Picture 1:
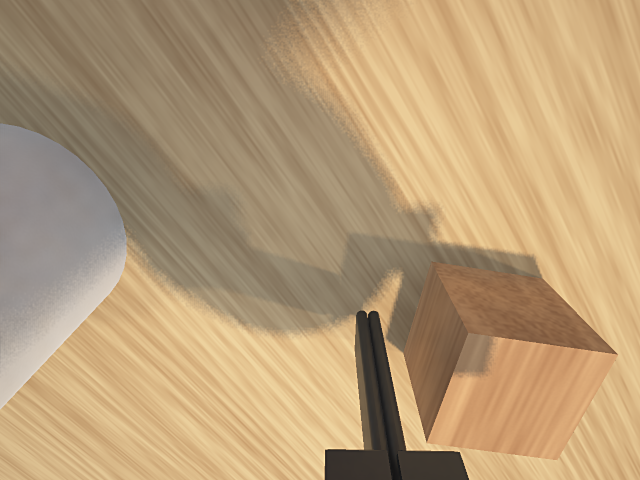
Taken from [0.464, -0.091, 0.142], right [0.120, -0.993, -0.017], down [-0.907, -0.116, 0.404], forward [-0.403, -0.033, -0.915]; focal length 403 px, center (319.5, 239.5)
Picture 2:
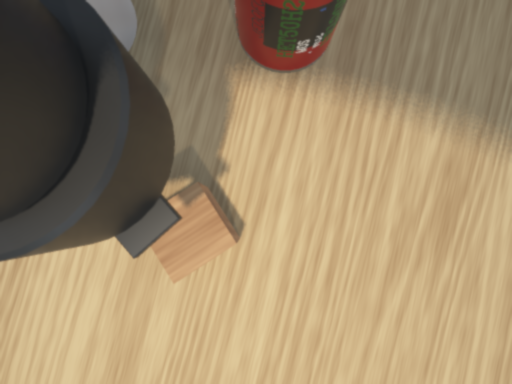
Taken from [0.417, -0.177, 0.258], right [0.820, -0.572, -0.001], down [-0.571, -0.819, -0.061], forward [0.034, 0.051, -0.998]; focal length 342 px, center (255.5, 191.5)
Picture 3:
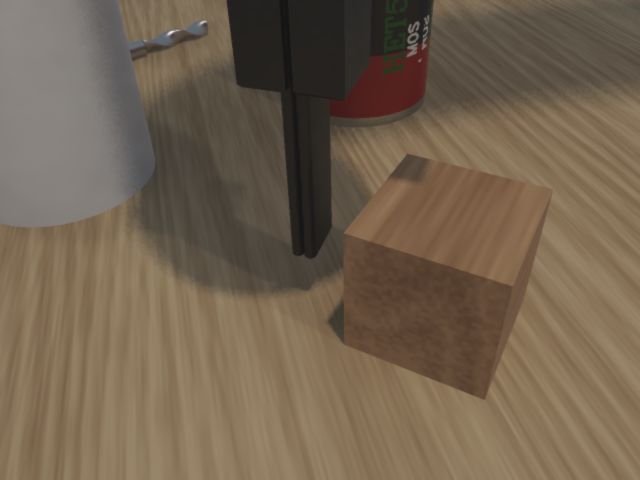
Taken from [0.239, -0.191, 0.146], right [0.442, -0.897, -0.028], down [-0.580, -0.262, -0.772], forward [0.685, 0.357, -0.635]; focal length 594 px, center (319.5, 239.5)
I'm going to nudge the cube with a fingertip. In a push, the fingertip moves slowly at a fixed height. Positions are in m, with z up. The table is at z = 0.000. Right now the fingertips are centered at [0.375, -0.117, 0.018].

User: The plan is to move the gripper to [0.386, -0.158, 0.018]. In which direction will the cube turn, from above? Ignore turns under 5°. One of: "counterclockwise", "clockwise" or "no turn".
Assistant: clockwise
